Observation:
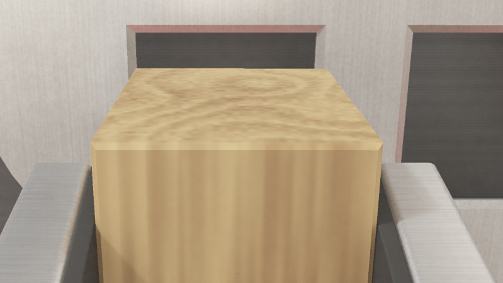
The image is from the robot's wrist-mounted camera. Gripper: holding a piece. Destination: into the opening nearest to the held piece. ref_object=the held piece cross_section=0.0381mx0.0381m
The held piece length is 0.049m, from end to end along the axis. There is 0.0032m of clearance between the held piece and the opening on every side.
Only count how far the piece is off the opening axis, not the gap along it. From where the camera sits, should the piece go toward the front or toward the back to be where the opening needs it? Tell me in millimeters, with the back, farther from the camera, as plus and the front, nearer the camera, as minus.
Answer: +1 mm

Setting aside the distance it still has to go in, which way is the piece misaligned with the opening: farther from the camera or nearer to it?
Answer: Nearer

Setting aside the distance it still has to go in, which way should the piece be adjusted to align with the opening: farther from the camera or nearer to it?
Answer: Farther

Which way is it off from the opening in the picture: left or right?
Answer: Right

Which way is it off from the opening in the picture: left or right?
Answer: Right
